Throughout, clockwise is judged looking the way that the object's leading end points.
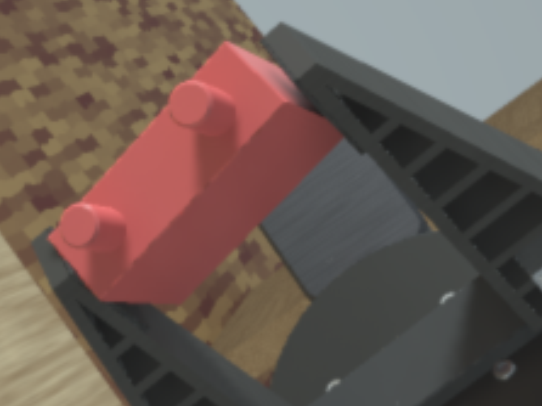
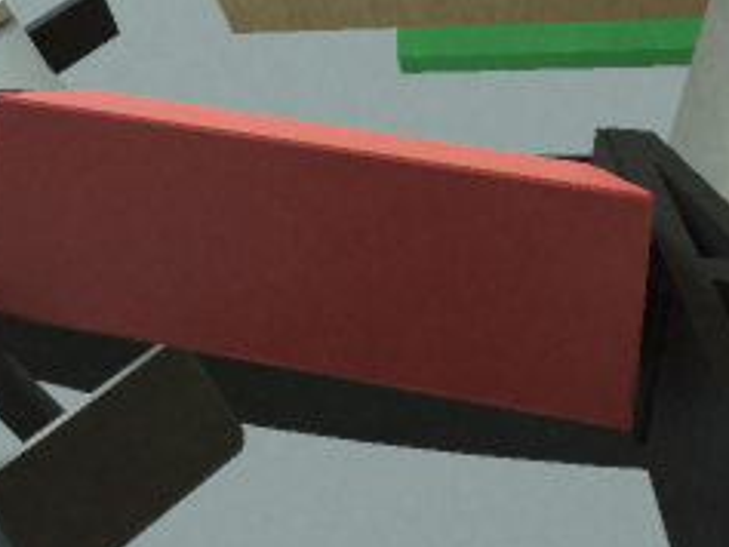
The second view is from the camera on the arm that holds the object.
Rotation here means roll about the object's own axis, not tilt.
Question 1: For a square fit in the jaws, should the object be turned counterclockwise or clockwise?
counterclockwise
